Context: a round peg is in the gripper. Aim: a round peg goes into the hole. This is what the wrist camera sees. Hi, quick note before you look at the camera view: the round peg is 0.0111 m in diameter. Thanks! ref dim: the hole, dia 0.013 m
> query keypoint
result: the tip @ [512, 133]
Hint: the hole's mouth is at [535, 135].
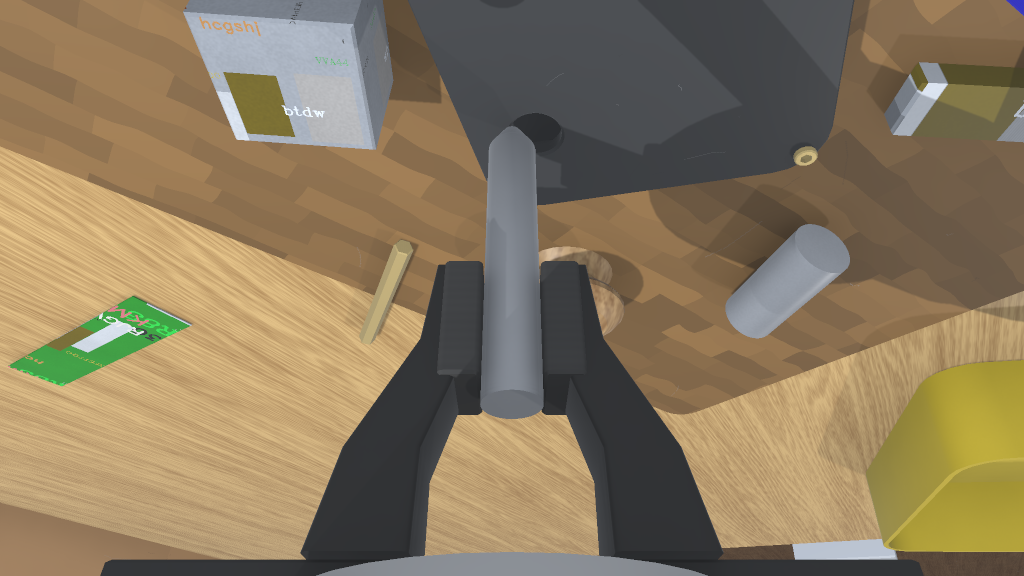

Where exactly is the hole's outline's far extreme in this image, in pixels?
[533, 154]
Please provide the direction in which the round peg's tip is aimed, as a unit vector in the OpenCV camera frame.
[0.00, -0.79, 0.61]
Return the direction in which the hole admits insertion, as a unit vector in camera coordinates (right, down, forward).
[0.06, -0.83, 0.56]
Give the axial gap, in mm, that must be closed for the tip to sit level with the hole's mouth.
1.8 mm
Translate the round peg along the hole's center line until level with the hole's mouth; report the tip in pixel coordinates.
[512, 127]
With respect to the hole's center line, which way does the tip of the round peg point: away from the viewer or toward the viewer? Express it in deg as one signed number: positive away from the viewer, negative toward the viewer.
4
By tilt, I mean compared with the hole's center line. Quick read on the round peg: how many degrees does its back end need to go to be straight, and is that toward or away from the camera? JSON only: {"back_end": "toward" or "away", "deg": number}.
{"back_end": "away", "deg": 4}
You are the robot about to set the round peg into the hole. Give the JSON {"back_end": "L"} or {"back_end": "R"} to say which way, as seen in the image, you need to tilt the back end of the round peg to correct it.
{"back_end": "L"}
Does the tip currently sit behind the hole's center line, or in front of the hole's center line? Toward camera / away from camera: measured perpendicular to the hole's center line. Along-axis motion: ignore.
in front
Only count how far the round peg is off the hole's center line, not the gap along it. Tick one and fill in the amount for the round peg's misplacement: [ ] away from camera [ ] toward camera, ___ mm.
Toward camera, 2.0 mm
